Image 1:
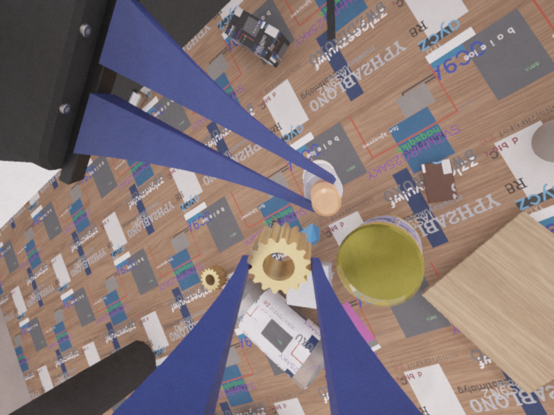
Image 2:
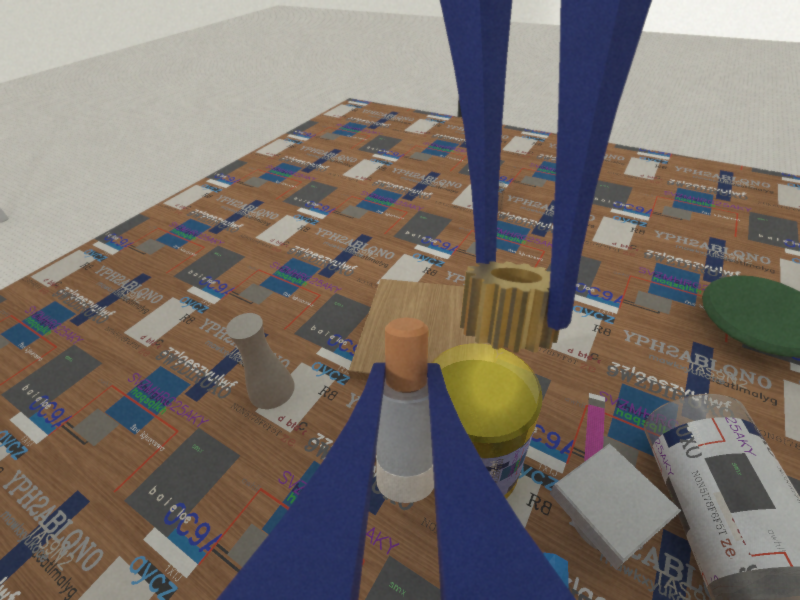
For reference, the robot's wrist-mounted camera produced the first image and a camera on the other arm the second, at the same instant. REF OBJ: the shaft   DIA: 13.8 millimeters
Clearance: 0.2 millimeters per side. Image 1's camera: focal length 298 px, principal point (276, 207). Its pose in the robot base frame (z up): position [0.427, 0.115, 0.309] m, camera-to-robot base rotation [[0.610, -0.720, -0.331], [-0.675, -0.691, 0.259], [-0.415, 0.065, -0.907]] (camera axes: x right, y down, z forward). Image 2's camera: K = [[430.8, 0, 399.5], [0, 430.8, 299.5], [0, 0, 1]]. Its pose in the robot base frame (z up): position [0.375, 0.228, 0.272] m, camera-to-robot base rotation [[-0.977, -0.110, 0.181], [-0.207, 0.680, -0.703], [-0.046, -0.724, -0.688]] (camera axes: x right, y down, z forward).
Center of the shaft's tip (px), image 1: (326, 203)
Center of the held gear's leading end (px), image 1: (282, 248)
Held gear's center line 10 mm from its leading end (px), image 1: (280, 258)
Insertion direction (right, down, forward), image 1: [0.07, -0.31, 0.95]
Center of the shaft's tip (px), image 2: (406, 323)
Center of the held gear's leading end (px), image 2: (507, 330)
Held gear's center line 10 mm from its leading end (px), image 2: (512, 298)
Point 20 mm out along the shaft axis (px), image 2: (407, 262)
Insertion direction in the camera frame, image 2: [0.00, 0.94, 0.33]
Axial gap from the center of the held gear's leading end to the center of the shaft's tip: 1.2 mm
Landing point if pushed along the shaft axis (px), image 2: (507, 334)
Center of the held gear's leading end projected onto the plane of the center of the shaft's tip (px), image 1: (282, 247)
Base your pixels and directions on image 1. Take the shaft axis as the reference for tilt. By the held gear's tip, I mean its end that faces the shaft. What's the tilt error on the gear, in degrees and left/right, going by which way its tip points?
2.7° right
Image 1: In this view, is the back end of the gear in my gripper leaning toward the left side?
Yes
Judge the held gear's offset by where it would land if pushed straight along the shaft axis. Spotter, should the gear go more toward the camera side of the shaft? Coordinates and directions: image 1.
Yes
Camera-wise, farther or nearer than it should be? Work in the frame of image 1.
Farther
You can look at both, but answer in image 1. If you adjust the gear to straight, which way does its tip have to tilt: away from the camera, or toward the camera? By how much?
Away from the camera, 1.9 degrees
